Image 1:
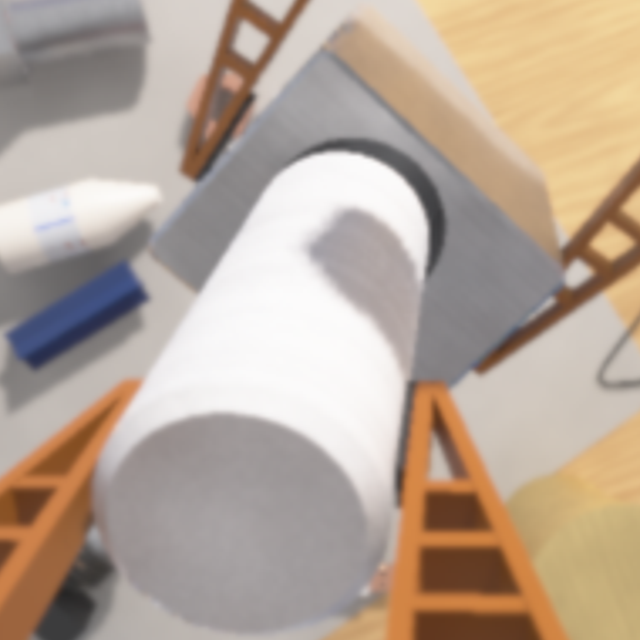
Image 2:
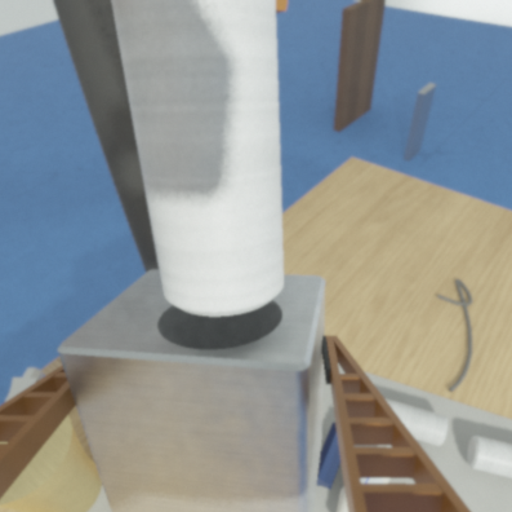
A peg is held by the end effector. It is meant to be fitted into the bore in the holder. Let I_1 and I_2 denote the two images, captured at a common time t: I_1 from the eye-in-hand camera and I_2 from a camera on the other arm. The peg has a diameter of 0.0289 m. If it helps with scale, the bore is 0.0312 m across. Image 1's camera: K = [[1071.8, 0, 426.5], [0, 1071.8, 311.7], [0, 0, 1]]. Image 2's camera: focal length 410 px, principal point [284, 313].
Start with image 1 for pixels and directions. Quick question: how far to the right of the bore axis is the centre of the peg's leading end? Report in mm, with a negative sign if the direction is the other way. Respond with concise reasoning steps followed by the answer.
Tip at [342, 234], bore at [355, 226]
Gap along the axis ≈ 6.4 mm
Pushed straight in, it lands at [346, 222]
Its miss has a component of 9.7 px to the left
Scale that way ≈ 5.83 px/mm
Offset = 9.7 / 5.83 = 1.7 mm
=> -1.7
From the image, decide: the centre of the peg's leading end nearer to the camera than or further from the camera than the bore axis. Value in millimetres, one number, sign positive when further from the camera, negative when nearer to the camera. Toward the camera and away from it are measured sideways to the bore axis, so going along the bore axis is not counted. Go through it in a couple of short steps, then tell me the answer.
Image 1: tip at [342, 234], bore at [355, 226]
Image 2: tip at [225, 292], bore at [221, 316]
Let g be the gap along the axis, d the offset away from image 1's camera, and s the offset to the right in image 1
s ≈ -1.7 mm
In image 1 it looks 2.0 mm out along the axis: 0.33 g + 0.94 d + 0.01 s = 2.0
In image 2 it looks 5.7 mm out along the axis: 0.89 g + 0.46 d - 0.03 s = 5.7
Solving: g = 6.4 mm, d = -0.1 mm
=> -0.1
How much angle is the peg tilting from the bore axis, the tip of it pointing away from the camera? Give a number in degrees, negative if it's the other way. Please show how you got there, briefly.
If it were straight, the peg would be seen about 20° from end-on
It's seen about 20° from end-on
Its back end leans 20 - 20 = 0°
=> 0
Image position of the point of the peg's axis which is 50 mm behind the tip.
[294, 366]
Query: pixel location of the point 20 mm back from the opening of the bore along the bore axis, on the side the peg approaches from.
[342, 266]
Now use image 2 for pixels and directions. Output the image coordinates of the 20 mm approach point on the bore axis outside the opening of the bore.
[212, 239]
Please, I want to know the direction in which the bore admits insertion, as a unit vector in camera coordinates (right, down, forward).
[0.02, 0.88, 0.47]
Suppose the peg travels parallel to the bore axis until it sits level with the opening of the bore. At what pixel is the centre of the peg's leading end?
[227, 315]
